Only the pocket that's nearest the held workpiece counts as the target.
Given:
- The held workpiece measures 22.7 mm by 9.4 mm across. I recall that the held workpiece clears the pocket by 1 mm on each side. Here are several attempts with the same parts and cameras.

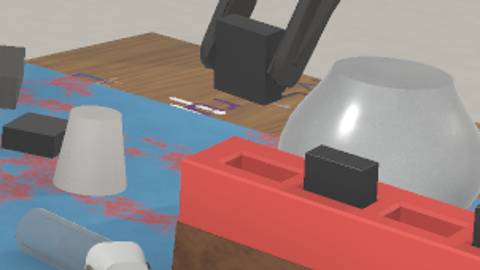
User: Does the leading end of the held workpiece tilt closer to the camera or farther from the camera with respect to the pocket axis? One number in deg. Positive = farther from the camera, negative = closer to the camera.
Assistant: 0
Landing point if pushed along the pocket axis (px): [245, 148]
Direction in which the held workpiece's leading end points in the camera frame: [-0.04, 0.94, 0.33]

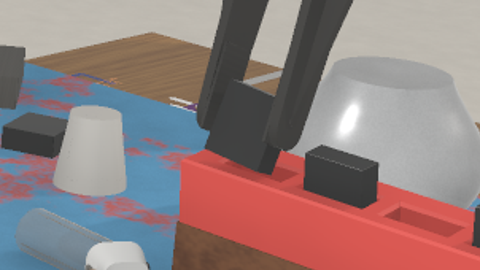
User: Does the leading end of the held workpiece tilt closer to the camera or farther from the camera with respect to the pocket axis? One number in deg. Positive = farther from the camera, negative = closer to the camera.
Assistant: -18
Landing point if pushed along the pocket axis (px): [237, 170]
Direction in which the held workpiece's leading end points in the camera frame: [-0.36, 0.93, 0.02]

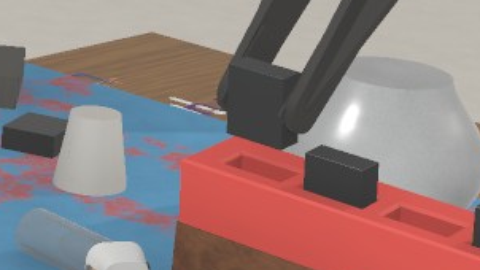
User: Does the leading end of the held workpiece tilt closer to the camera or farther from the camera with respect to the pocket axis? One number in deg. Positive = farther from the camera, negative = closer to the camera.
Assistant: 0
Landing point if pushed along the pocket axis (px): [261, 165]
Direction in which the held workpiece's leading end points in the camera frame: [-0.04, 0.94, 0.33]

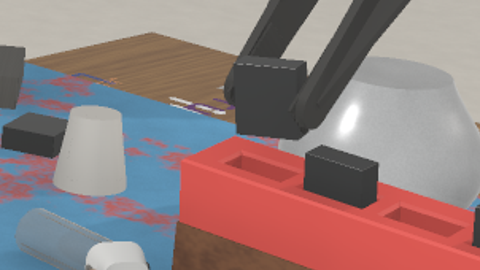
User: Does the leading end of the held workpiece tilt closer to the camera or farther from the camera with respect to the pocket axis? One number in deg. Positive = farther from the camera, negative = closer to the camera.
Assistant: -3
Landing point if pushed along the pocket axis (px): [271, 160]
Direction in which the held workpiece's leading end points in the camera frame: [0.03, 0.96, 0.27]
